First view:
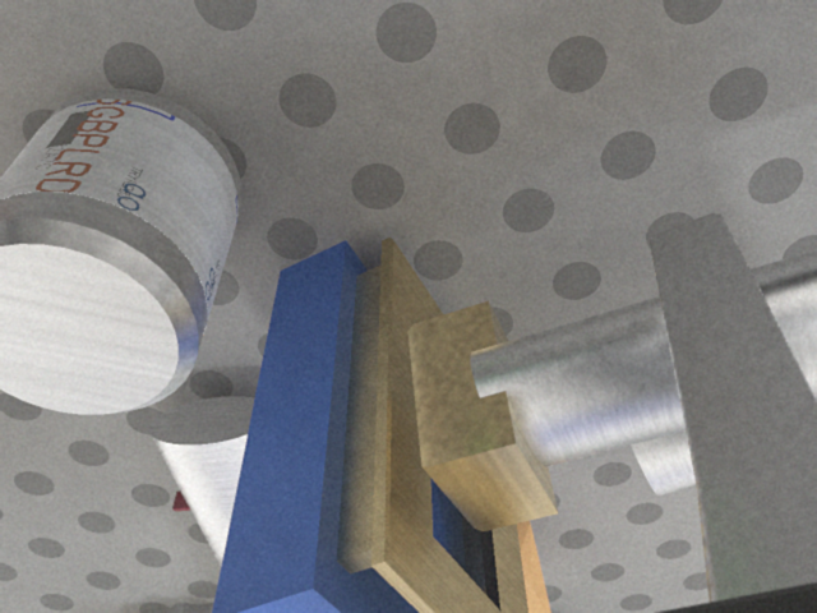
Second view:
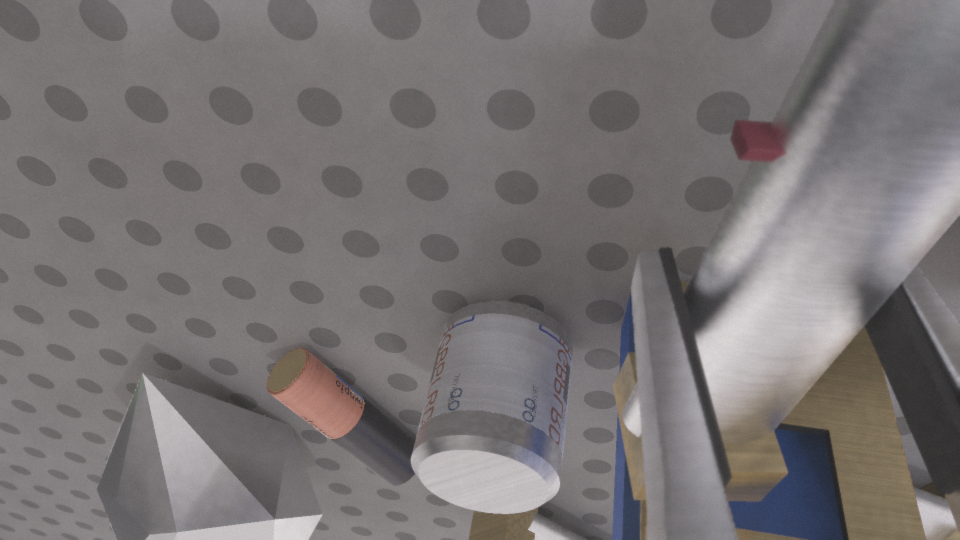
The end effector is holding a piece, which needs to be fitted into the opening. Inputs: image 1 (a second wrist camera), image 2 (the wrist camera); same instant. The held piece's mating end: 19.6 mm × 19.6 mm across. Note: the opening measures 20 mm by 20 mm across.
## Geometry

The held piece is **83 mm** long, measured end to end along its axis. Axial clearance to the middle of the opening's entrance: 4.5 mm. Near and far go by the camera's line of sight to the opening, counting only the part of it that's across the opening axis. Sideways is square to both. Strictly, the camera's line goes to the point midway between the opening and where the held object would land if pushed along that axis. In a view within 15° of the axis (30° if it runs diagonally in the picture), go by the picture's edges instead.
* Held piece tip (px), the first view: (441, 431)
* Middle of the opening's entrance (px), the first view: (464, 511)
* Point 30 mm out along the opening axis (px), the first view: (677, 440)
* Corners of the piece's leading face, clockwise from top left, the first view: (407, 331), (456, 403), (474, 528), (421, 466)
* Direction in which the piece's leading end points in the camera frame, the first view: [-0.93, 0.29, 0.23]
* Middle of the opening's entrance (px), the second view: (774, 475)
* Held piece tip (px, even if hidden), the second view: (681, 443)
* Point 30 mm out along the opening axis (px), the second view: (845, 368)
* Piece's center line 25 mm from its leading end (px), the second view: (741, 355)
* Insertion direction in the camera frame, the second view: [0.00, 0.67, 0.74]
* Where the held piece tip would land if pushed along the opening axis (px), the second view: (675, 457)
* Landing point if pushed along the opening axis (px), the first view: (409, 442)
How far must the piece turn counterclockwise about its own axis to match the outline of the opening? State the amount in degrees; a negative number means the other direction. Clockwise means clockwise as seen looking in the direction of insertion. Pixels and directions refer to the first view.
-12
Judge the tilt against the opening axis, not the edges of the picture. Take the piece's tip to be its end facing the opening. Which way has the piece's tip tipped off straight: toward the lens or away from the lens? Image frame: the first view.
Toward the lens, by 5°.
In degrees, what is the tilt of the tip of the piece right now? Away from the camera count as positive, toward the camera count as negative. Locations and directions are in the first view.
-5°
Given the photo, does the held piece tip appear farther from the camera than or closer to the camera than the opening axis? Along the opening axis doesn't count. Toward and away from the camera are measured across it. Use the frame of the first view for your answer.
Closer
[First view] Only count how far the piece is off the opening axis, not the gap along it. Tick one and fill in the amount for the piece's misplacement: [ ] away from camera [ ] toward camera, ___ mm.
Toward camera, 11.6 mm
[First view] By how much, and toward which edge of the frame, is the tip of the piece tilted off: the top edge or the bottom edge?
4° toward the top edge
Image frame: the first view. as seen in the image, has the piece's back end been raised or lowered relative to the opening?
it's been lowered.
